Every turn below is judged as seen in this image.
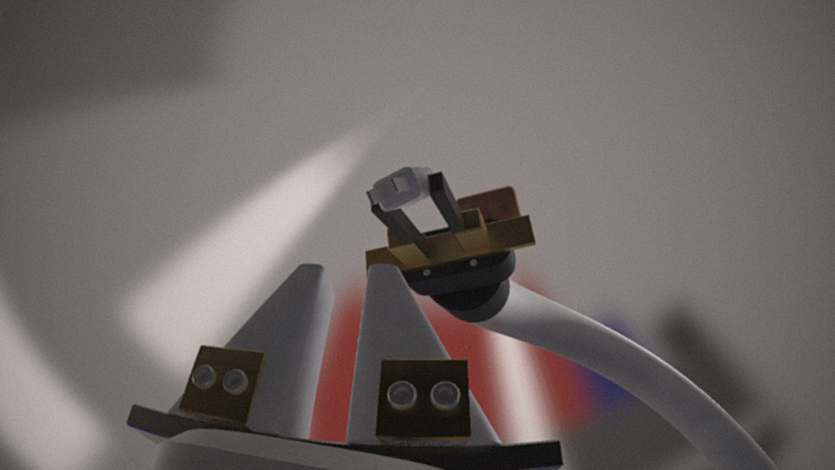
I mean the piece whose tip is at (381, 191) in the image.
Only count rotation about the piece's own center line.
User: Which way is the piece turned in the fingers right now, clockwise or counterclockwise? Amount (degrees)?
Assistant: counterclockwise, 11°

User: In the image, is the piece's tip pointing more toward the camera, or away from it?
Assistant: toward
